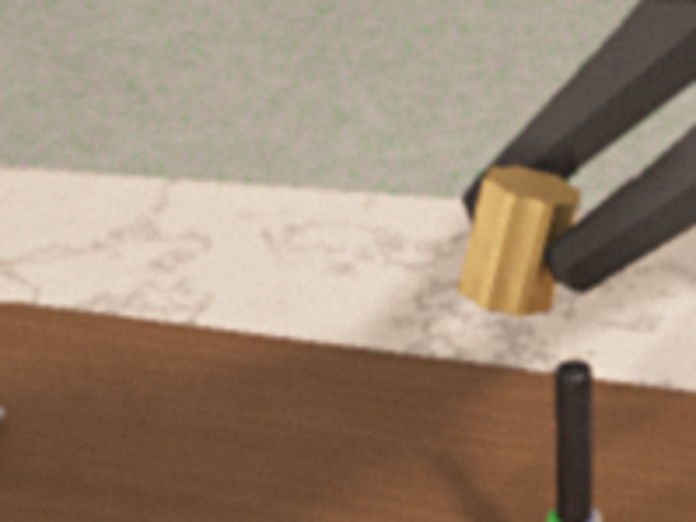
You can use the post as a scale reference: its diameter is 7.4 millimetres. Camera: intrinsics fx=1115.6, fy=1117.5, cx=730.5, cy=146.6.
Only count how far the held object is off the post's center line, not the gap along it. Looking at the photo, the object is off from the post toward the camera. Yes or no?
No

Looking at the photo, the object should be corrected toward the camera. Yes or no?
Yes

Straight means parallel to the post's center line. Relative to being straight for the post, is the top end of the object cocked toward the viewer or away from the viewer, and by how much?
Away from the viewer, 5.1°

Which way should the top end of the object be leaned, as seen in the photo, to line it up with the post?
Left

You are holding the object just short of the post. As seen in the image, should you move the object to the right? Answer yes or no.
Yes

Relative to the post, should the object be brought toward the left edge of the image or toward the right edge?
It should be brought toward the right edge.

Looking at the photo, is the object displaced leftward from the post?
Yes
